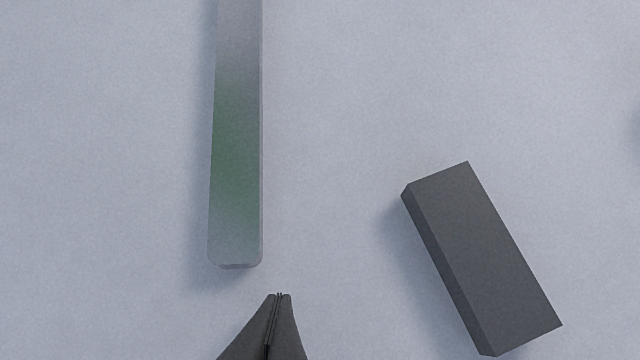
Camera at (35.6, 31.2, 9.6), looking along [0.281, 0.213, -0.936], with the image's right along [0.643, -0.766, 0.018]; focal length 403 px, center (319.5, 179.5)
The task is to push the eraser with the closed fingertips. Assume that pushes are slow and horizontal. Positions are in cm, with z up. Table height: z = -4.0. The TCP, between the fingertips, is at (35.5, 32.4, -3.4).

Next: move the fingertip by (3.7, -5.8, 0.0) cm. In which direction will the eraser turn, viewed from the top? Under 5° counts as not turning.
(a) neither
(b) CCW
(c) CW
b

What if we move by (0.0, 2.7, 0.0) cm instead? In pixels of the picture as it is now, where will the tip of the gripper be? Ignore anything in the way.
(218, 251)
